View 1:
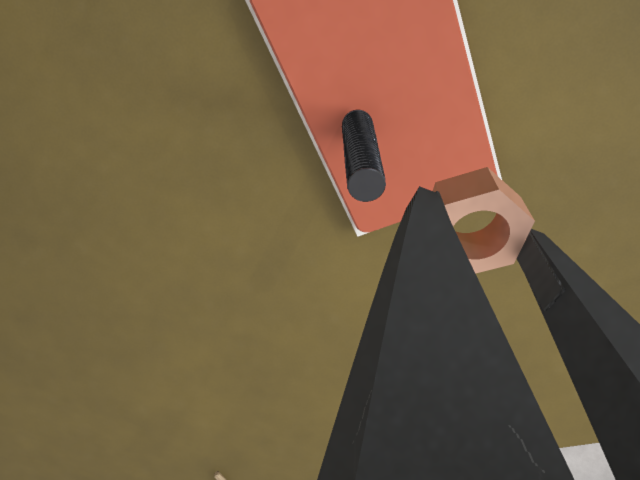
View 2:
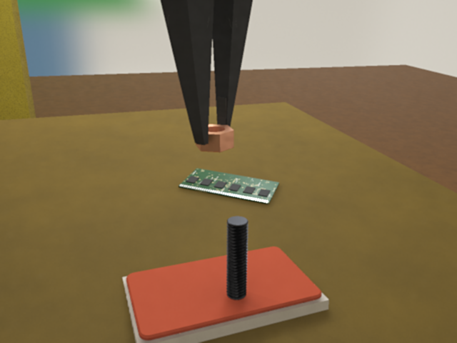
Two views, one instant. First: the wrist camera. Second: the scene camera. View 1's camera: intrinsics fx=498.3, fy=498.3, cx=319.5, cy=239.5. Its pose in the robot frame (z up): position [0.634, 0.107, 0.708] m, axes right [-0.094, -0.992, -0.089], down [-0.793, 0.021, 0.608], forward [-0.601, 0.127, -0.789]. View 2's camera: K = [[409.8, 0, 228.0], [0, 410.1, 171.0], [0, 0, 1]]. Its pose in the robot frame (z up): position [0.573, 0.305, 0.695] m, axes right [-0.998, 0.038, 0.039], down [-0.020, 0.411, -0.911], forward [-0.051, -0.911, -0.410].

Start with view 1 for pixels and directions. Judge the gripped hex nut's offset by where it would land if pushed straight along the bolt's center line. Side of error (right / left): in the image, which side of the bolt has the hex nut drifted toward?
Right
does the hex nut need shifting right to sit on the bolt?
no
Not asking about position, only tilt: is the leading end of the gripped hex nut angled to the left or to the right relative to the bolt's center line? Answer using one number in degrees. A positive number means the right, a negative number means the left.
2
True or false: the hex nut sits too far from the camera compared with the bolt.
False
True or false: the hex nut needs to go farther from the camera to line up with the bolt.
True
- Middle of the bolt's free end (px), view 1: (366,186)
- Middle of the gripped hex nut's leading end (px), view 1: (469,210)
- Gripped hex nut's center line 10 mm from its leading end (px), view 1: (479,235)
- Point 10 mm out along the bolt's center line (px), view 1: (369,203)
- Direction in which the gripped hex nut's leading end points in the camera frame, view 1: [0.04, -0.57, 0.82]
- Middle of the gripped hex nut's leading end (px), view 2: (214,146)
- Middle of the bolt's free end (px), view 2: (237,220)
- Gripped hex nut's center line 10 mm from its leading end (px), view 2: (214,129)
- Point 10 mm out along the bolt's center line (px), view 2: (237,203)
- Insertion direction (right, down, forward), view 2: [-0.01, 0.94, 0.33]
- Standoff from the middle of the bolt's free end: 36 mm
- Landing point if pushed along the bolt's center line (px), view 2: (214,205)
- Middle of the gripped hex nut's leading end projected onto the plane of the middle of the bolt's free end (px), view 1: (438,142)
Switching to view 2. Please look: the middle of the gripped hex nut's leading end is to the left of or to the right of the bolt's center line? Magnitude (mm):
Left, 13 mm
